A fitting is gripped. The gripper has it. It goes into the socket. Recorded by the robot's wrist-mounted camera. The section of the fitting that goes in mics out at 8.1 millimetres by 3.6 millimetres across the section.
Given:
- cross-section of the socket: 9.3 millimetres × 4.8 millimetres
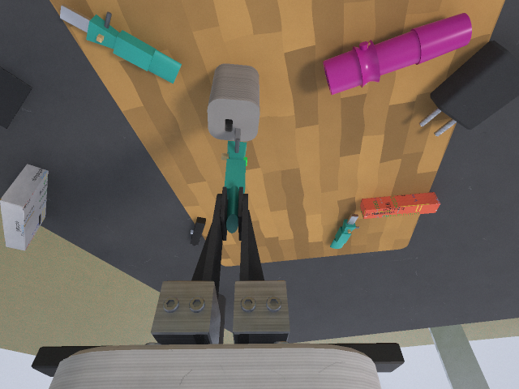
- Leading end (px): [237, 133]
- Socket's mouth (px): [228, 125]
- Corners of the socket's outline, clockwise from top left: [224, 119], [232, 120], [232, 132], [224, 131]
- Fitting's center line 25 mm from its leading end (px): [236, 160]
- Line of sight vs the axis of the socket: 36°
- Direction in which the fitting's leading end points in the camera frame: [-0.01, -0.76, 0.65]
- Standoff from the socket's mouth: 3.4 mm
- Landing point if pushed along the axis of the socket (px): [237, 129]
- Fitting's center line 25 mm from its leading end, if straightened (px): [235, 160]
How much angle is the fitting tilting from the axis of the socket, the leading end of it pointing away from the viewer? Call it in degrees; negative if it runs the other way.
0
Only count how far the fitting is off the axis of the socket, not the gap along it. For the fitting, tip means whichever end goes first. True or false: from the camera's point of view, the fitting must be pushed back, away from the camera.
False
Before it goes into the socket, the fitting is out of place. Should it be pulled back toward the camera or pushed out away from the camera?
Pulled back
